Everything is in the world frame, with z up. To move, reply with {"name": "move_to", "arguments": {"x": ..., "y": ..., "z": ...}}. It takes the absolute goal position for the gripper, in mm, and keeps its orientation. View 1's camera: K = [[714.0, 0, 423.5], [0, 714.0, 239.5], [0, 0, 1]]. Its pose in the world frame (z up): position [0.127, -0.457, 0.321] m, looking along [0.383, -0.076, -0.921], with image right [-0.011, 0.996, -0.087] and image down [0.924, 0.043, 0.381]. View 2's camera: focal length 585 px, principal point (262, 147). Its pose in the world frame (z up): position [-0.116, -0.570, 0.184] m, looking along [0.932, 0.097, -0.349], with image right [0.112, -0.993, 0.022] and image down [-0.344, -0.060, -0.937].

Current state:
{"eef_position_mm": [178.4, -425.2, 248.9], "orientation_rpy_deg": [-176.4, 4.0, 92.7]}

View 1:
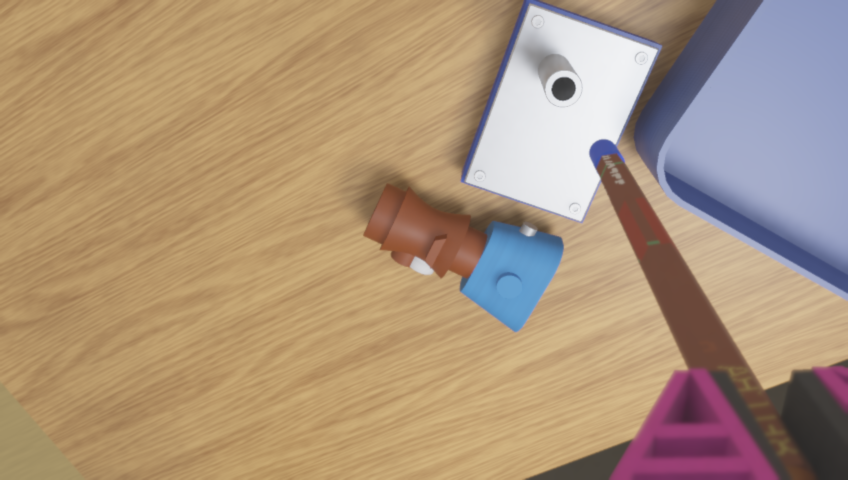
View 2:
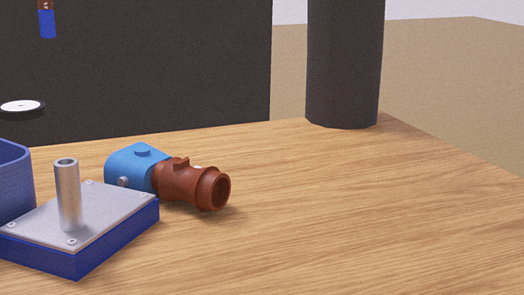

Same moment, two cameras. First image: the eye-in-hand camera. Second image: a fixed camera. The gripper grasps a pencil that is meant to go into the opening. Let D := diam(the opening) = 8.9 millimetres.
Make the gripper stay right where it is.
{"name": "move_to", "arguments": {"x": 178.4, "y": -425.2, "z": 248.9}}
